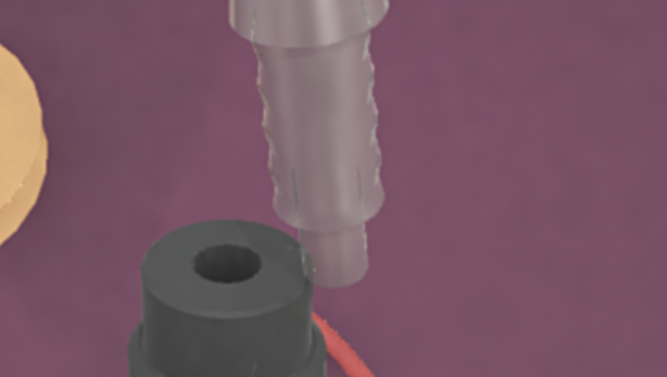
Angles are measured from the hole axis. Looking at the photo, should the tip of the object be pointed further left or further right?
It should be pointed further left.

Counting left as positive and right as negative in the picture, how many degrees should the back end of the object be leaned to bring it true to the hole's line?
-7°

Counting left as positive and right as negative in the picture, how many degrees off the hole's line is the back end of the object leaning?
7°

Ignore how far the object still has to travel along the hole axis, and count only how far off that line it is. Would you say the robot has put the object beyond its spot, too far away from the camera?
No

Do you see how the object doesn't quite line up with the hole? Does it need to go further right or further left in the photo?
It needs to go further left.

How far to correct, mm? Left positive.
10 mm

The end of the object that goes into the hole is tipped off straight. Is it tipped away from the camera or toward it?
away

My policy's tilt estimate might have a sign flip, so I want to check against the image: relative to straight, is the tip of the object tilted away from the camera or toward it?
The tip is tilted away from the camera.

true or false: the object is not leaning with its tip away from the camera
false
